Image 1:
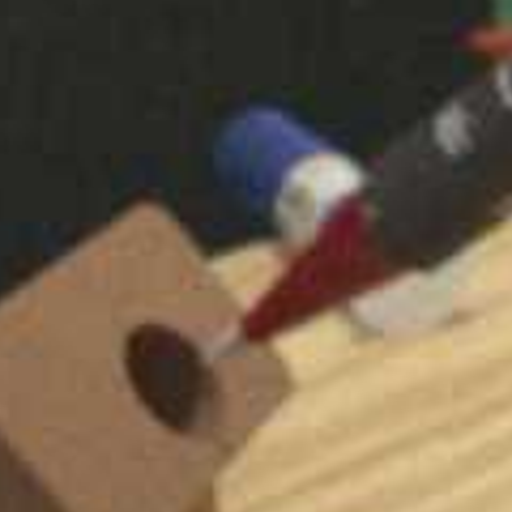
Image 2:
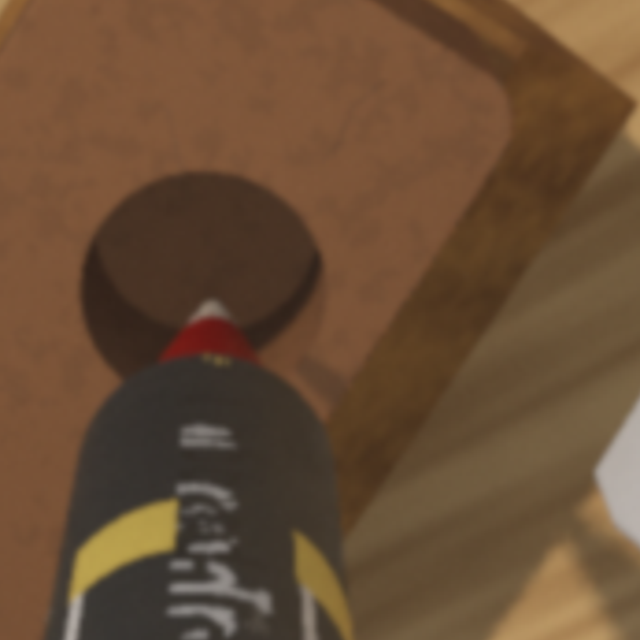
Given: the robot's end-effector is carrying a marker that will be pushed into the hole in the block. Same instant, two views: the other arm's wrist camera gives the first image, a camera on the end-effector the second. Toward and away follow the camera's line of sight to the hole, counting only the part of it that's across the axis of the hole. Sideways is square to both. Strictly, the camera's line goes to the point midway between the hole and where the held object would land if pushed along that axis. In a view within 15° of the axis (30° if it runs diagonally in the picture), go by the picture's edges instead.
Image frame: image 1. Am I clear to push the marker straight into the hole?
Yes. It's lined up and straight, so push it straight in.
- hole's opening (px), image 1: (176,381)
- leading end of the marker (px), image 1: (206,364)
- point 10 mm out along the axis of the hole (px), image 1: (216,351)
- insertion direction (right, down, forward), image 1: [-0.72, 0.47, 0.51]
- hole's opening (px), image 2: (203,291)
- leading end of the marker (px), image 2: (213,311)
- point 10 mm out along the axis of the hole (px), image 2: (201,322)
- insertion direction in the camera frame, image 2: [-0.03, -0.22, 0.98]
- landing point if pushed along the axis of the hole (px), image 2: (213,291)
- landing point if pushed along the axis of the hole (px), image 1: (180,383)
